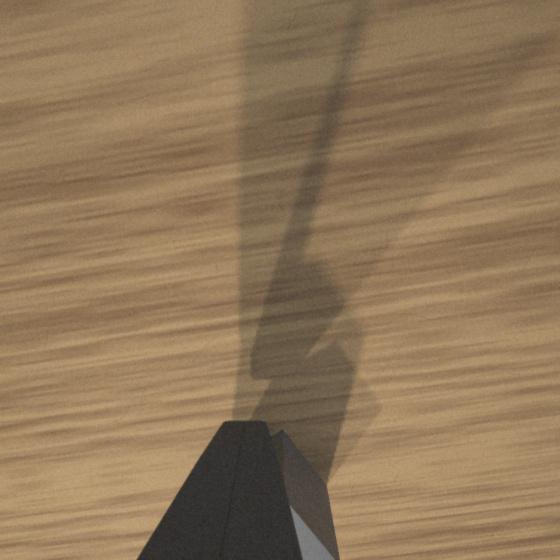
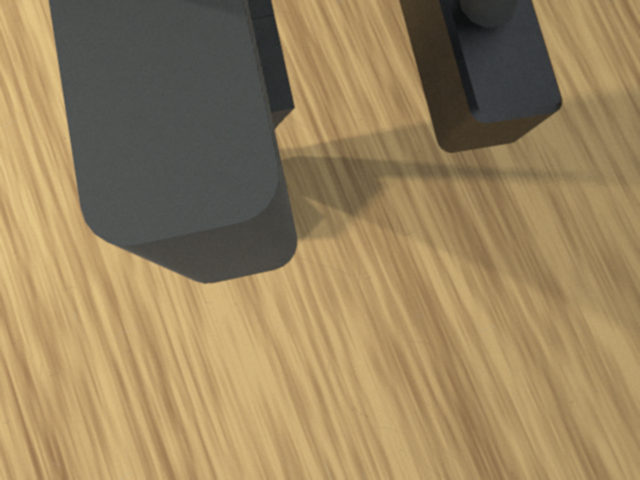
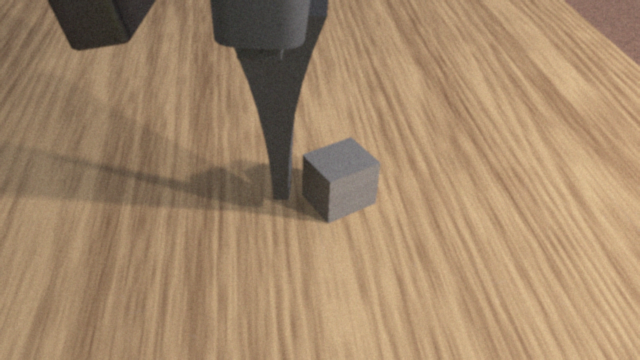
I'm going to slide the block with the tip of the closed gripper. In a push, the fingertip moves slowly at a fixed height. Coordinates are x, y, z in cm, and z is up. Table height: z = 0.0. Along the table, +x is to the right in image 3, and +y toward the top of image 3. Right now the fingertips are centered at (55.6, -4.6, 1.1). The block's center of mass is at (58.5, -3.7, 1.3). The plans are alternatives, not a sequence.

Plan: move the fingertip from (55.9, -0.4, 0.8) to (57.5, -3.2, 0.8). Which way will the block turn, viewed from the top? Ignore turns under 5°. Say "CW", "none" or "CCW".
CCW

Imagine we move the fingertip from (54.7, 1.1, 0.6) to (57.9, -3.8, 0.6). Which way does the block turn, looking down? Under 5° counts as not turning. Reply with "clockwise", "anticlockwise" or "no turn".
anticlockwise

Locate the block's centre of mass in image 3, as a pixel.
(339, 179)

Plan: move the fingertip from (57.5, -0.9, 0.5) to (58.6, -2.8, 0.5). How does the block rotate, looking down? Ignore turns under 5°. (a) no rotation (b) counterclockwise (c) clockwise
c

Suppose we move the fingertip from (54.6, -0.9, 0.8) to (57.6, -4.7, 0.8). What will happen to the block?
It slides, and turns counterclockwise by about 45° (seen from above).

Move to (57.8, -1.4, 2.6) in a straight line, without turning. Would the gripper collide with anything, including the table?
Yes

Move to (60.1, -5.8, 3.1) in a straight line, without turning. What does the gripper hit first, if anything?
The block

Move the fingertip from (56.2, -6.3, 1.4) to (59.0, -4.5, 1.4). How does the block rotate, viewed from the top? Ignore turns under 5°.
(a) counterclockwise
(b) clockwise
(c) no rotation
a

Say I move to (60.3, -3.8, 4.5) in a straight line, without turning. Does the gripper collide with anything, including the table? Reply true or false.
true

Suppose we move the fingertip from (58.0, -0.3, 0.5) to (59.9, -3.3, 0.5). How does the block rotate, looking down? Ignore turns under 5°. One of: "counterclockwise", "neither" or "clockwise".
clockwise

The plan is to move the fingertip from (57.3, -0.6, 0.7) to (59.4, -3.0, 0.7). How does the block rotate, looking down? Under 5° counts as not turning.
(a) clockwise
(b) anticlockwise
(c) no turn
a

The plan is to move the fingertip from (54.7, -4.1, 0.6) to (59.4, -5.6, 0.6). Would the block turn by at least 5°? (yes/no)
yes
